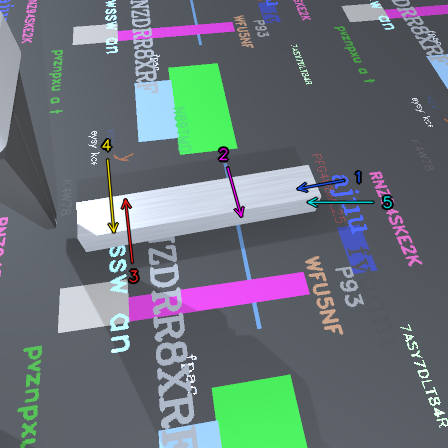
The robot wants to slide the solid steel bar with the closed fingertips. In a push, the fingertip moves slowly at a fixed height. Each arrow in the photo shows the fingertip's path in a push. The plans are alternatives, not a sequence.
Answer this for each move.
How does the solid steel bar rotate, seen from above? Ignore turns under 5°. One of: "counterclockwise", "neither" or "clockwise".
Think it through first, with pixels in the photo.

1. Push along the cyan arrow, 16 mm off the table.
Center of mass: [200, 207]
Path: [373, 202] to [308, 202]
The line of the push goes through the center of mass.
That leaves almost no lever to turn it.
Answer: neither

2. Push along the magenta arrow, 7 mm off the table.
Center of mass: [200, 207]
Path: [227, 167] to [241, 216]
Looking along the push, its line passes 28 mm left of the center of mass.
Pushing on the left turns it clockwise.
Answer: clockwise

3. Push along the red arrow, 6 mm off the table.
Center of mass: [200, 207]
Path: [132, 262] to [125, 200]
Looking along the push, its line passes 55 mm left of the center of mass.
Pushing on the left turns it clockwise.
Answer: clockwise
